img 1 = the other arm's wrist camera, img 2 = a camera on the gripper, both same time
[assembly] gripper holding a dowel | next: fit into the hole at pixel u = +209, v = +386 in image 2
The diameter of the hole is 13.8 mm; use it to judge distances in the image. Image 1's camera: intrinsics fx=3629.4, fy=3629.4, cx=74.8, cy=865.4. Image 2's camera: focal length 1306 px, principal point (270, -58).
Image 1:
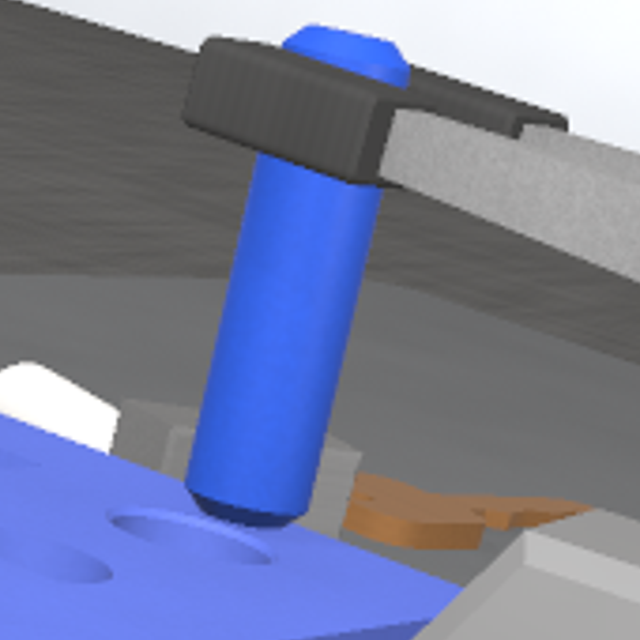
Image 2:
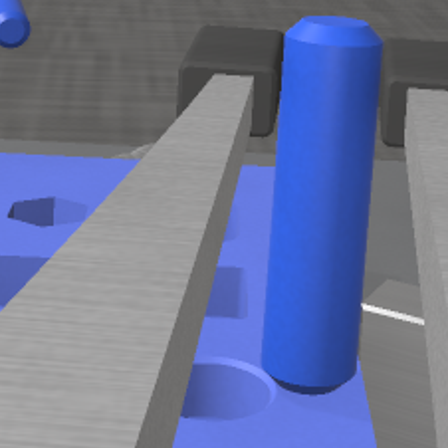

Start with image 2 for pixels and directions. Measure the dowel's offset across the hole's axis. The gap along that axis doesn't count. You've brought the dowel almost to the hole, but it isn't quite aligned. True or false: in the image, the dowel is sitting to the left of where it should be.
False
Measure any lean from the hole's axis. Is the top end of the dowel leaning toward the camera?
No
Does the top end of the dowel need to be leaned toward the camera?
Yes
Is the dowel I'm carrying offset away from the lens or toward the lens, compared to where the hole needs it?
It's offset away from the lens.
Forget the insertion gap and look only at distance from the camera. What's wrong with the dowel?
Too far from the camera.
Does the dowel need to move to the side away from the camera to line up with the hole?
No
